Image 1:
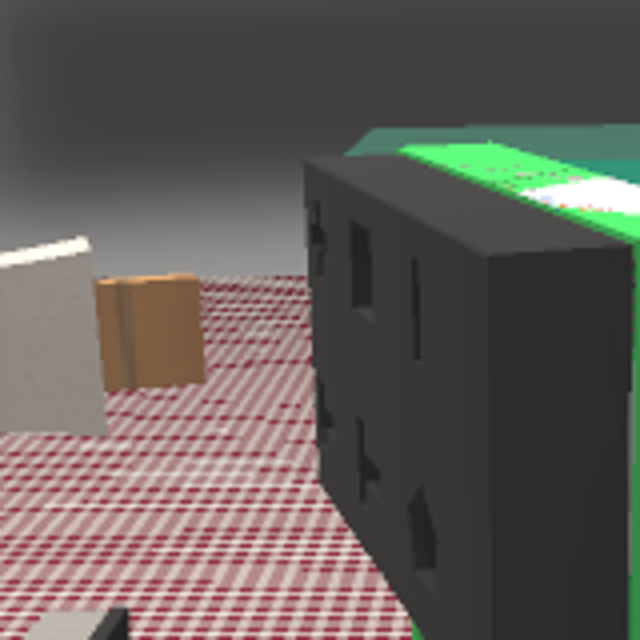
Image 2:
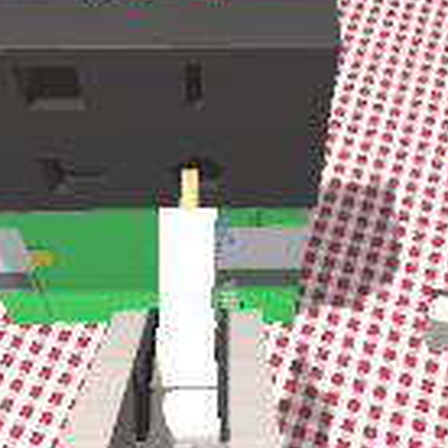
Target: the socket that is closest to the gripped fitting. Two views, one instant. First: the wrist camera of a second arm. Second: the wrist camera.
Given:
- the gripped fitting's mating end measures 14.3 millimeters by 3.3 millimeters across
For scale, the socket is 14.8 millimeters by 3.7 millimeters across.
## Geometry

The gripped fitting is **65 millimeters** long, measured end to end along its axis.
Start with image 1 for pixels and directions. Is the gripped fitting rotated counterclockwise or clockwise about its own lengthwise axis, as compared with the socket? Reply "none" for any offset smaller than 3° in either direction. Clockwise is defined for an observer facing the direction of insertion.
none
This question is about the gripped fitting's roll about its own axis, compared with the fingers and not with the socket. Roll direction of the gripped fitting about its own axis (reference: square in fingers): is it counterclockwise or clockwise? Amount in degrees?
0°
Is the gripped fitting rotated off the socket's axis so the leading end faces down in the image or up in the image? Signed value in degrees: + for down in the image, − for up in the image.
0
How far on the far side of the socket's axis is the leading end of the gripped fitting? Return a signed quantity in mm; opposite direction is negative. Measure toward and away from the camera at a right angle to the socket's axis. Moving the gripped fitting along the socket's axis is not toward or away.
0
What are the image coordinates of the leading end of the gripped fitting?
(201, 328)
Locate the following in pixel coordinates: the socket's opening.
(416, 311)
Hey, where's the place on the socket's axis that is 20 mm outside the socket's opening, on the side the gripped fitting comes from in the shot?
(272, 322)
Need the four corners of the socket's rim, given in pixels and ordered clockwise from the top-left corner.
(411, 256), (418, 260), (421, 366), (414, 360)
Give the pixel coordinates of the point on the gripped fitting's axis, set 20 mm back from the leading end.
(46, 340)
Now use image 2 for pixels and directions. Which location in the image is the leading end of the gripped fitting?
(191, 189)
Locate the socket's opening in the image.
(192, 88)
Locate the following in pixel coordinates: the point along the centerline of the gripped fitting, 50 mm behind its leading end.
(187, 412)
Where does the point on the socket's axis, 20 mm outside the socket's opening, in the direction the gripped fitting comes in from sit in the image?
(191, 154)
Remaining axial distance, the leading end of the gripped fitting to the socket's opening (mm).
30 mm
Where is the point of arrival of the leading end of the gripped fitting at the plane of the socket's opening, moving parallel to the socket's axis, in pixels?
(192, 88)
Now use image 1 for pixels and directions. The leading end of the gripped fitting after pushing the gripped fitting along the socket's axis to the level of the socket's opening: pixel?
(416, 311)
